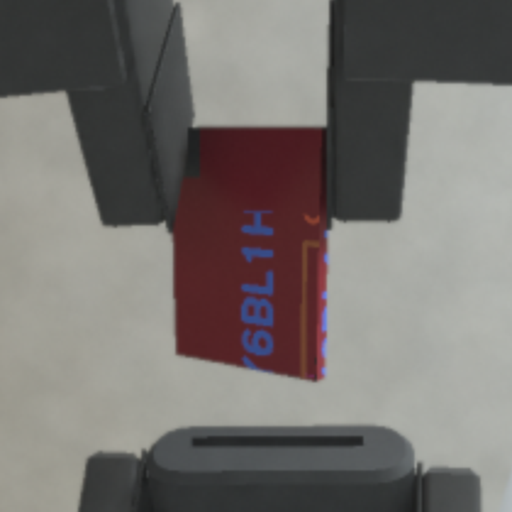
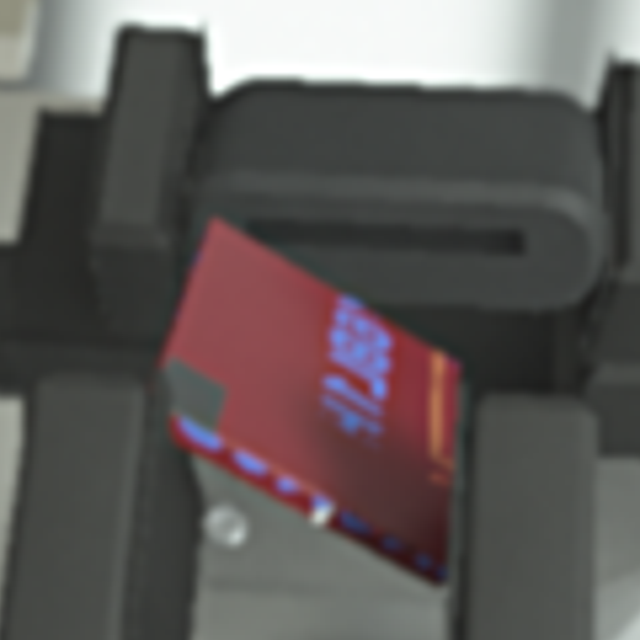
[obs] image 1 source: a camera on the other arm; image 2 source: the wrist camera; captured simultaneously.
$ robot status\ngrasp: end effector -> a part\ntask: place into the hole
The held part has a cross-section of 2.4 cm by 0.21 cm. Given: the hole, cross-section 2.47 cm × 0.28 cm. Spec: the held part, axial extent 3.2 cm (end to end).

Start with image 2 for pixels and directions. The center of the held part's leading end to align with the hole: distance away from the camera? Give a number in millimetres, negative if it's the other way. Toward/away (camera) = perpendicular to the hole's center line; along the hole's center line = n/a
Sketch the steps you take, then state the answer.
Image 2: leading end at (331, 301), hole at (384, 237)
Image 1: leading end at (246, 366), hole at (276, 441)
Let g be the gap along the axis, d the offset away from image 2's camera, and s the offset to the right in image 2
s ≈ -3.8 mm
In image 2 it looks 5.8 mm out along the axis: 0.58 g + 0.82 d + 0.02 s = 5.8
In image 1 it looks 10.3 mm out along the axis: 0.83 g - 0.54 d - 0.11 s = 10.3
Solving: g = 11.3 mm, d = -0.9 mm
Answer: 0.9
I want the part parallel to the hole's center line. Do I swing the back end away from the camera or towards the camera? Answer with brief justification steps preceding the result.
If it were straight, the part would be seen about 37° from end-on
It's seen about 25° from end-on
Its back end leans 37 - 25 = 12° towards the camera, so its leading end points away from the camera
Answer: away
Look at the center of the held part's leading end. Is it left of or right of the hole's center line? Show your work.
Leading end at (331, 301), hole at (384, 237)
Gap along the axis ≈ 11.4 mm
Pushed straight in, it lands at (343, 223)
Its miss has a component of 43.1 px left
Scale that way ≈ 11.38 px/mm
Offset = 43.1 / 11.38 = 3.8 mm
Answer: left
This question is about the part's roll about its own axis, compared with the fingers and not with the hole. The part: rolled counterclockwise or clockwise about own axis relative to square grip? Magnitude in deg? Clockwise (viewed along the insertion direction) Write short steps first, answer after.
Across its leading end, its midline runs from (207, 226) to (452, 374)
Square in the fingers, that would run from (187, 296) to (476, 307)
So it's rolled about 31° clockwise
Answer: 31 degrees clockwise
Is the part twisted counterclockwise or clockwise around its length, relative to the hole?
clockwise
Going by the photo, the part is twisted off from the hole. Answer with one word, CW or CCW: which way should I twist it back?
CCW
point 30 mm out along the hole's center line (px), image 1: (267, 239)
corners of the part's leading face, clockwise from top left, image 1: (175, 355), (185, 352), (325, 378), (316, 383)
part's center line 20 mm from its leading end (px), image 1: (245, 218)
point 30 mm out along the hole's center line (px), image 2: (358, 466)
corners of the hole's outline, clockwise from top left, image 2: (245, 217), (525, 231), (524, 256), (246, 243)
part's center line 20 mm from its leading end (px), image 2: (311, 415)
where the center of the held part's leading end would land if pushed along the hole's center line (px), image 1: (251, 436)
